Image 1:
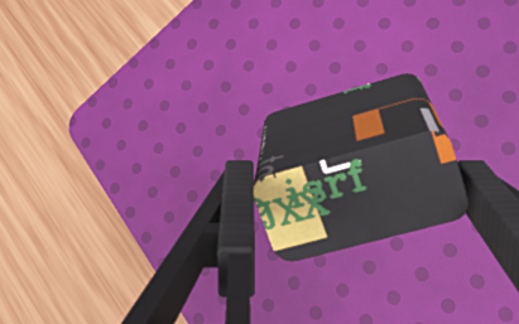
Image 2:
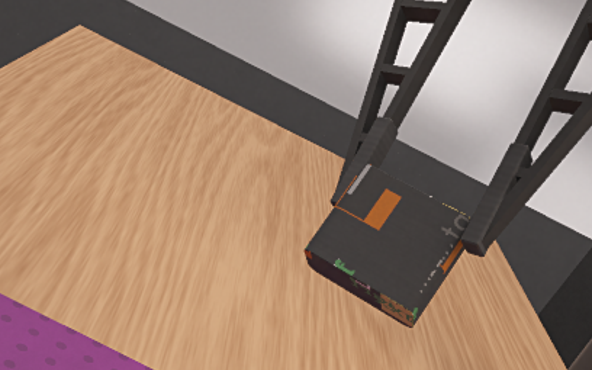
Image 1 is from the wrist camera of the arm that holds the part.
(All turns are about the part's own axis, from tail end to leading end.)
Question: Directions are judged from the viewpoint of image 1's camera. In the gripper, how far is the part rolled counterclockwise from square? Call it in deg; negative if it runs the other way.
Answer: +19
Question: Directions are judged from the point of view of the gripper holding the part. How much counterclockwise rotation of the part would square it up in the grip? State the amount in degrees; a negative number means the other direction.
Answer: -19
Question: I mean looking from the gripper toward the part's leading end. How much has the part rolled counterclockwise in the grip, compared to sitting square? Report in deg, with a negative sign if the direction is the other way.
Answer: +19
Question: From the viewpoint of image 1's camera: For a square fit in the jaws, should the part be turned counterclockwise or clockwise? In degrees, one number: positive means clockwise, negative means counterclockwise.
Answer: +19
